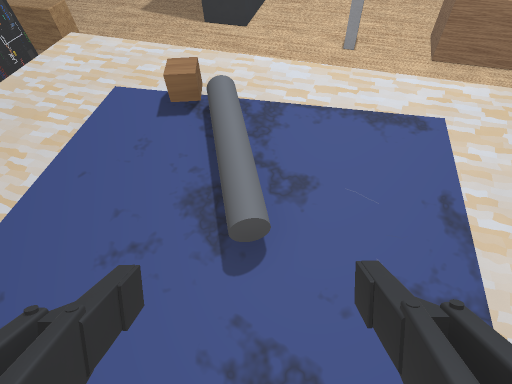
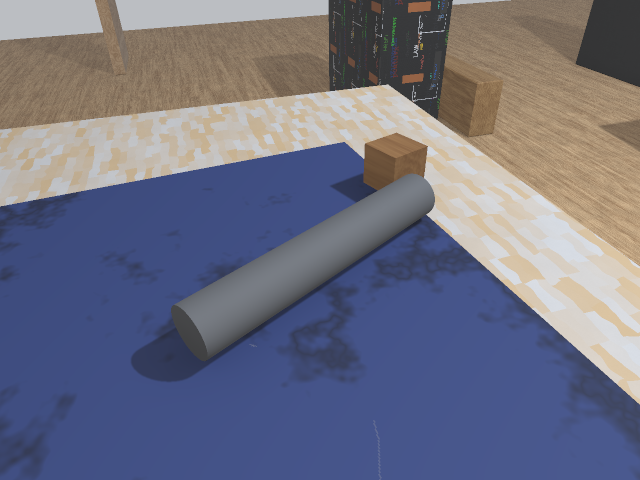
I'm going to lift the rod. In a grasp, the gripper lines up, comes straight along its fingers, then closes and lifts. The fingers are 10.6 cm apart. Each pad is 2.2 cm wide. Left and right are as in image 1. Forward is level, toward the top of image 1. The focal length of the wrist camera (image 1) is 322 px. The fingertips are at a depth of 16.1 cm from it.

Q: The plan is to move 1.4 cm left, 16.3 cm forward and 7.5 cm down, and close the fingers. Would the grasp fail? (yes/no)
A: no

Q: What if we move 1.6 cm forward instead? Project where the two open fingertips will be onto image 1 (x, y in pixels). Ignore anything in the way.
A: (149, 256) and (348, 252)

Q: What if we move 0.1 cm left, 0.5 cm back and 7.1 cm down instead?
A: (172, 335) and (332, 333)

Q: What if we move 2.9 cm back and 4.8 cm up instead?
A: (77, 310) and (401, 305)
